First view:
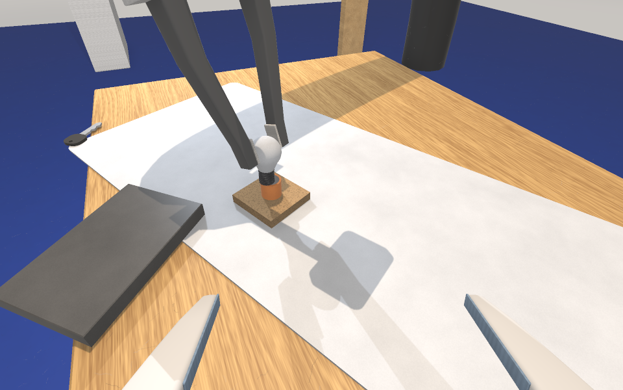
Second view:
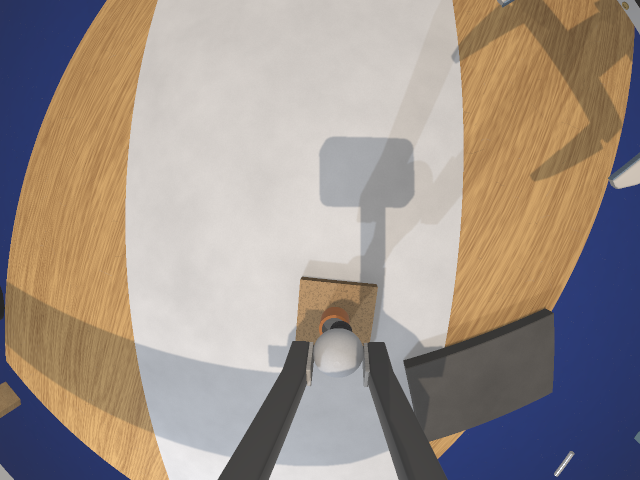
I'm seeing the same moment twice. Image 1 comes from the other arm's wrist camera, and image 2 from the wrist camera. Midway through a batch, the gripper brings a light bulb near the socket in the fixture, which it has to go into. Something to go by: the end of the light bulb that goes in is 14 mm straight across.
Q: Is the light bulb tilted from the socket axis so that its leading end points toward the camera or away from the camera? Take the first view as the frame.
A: toward
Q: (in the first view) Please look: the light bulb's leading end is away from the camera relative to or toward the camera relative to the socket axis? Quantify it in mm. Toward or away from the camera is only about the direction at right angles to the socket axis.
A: toward, 3 mm
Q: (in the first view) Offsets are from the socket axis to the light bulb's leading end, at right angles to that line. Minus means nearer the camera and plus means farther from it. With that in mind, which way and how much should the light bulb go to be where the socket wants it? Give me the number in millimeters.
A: +3 mm
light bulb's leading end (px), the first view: (266,181)
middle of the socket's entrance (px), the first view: (270,179)
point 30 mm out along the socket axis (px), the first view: (268,151)
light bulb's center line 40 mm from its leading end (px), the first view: (265,141)
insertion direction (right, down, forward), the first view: [-0.02, 0.77, 0.63]
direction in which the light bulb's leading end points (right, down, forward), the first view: [-0.04, 0.79, 0.61]
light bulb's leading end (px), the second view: (341,330)
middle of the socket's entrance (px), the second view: (334,329)
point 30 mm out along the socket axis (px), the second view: (332,351)
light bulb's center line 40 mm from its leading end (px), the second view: (337,361)
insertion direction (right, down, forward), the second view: [0.08, -0.10, 0.99]
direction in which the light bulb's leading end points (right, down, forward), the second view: [0.11, -0.10, 0.99]
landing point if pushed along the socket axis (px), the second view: (341,330)
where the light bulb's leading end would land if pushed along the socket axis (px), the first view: (266,181)
